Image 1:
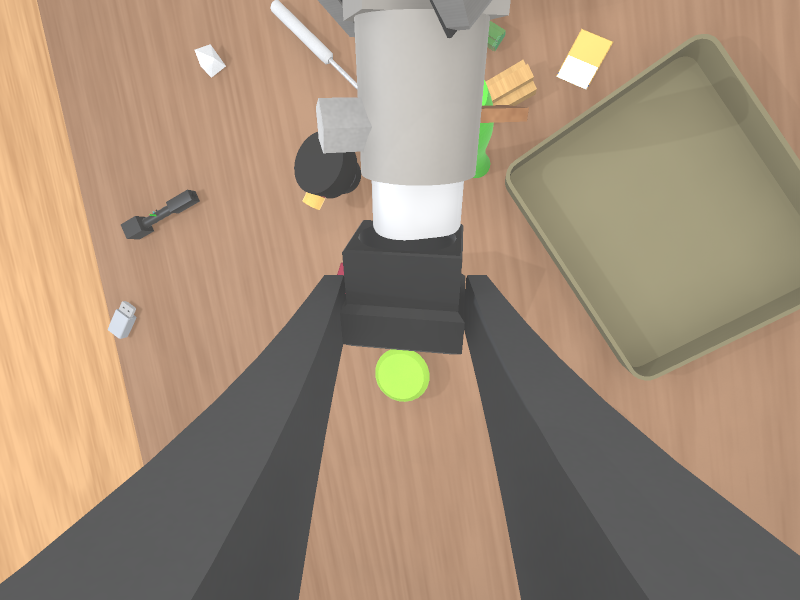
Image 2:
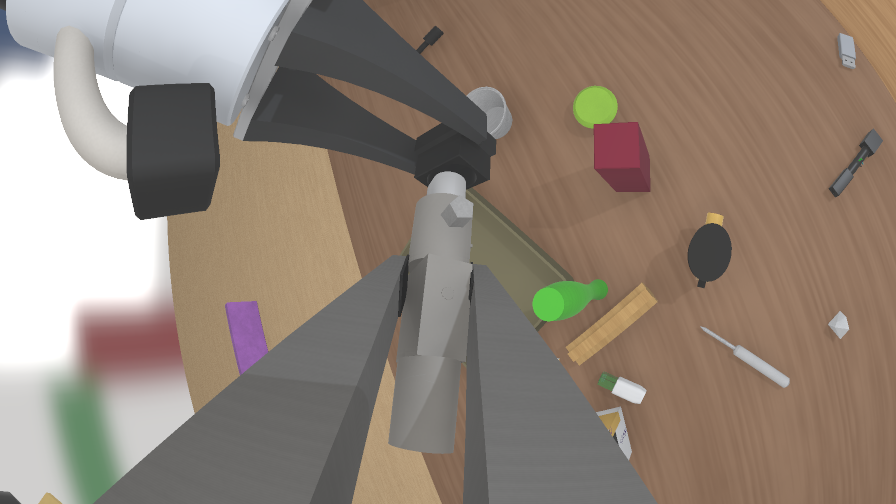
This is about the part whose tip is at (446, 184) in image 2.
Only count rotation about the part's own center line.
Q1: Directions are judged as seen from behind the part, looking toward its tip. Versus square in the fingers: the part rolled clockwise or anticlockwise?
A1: clockwise
